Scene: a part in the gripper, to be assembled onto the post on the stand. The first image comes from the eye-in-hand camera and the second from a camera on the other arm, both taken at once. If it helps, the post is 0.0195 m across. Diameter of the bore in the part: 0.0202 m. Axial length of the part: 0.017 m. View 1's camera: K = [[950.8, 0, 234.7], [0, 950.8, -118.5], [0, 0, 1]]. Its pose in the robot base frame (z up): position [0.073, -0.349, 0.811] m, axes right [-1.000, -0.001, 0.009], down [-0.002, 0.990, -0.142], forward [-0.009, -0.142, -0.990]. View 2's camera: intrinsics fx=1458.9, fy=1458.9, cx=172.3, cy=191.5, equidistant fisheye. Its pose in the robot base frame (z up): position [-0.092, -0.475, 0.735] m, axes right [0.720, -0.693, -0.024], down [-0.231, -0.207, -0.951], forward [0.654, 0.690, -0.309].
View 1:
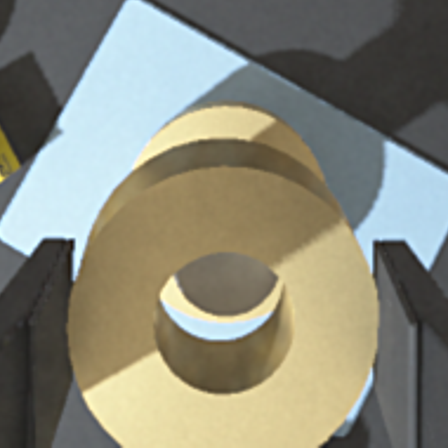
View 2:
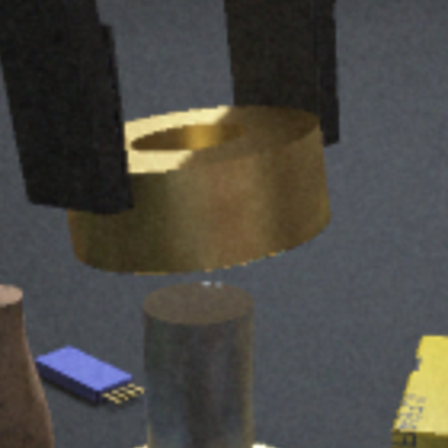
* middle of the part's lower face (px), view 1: (220, 276)
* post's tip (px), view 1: (226, 258)
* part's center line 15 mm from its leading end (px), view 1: (224, 317)
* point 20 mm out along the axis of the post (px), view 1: (226, 290)
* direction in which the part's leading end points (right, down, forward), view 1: [-0.05, 0.02, 1.00]
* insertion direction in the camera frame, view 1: [-0.01, 0.14, 0.99]
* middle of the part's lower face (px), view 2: (201, 232)
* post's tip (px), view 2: (198, 302)
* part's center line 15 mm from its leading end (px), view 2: (189, 147)
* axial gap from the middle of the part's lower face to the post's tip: 12.8 mm
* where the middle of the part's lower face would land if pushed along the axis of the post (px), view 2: (203, 301)
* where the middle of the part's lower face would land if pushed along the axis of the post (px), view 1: (221, 256)
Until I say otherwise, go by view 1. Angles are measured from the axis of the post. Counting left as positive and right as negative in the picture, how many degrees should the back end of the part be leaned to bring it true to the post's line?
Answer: 2°
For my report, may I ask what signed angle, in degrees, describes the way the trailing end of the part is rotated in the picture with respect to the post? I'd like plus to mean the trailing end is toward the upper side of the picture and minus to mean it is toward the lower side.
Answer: -7°
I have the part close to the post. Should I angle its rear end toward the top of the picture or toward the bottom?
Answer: Top
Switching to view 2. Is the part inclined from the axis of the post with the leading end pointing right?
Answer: yes
